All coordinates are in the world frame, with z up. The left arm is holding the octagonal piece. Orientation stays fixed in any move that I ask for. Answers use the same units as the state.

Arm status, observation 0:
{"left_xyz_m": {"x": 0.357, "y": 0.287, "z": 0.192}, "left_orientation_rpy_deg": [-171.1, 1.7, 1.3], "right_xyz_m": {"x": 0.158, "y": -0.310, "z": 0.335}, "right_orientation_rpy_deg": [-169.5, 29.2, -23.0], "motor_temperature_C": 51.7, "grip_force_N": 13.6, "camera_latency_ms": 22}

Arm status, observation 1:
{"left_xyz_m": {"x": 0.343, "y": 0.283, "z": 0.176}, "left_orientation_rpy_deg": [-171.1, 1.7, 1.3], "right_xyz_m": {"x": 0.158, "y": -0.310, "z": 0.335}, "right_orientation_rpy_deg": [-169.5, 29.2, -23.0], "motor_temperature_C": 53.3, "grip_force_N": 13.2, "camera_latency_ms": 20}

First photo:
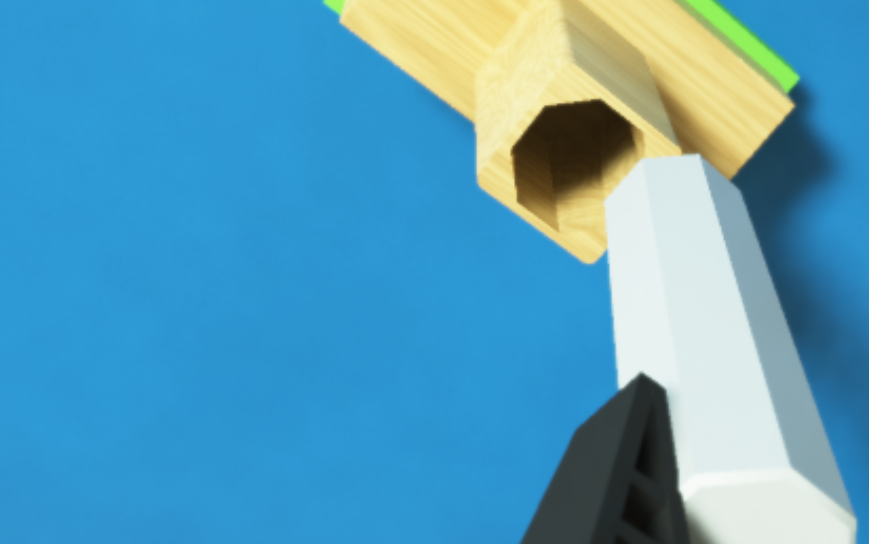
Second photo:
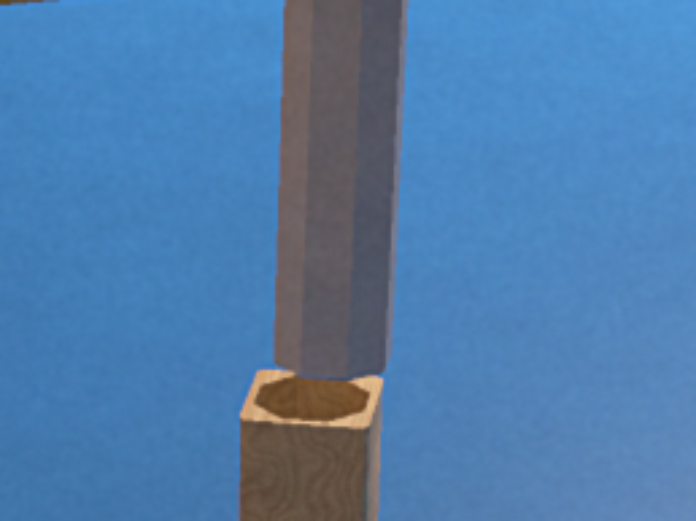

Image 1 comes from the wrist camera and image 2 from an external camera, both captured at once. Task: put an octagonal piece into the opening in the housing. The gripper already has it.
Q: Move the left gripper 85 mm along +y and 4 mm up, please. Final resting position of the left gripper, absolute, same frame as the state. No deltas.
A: {"x": 0.343, "y": 0.368, "z": 0.180}

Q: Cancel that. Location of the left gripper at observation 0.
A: {"x": 0.357, "y": 0.287, "z": 0.192}
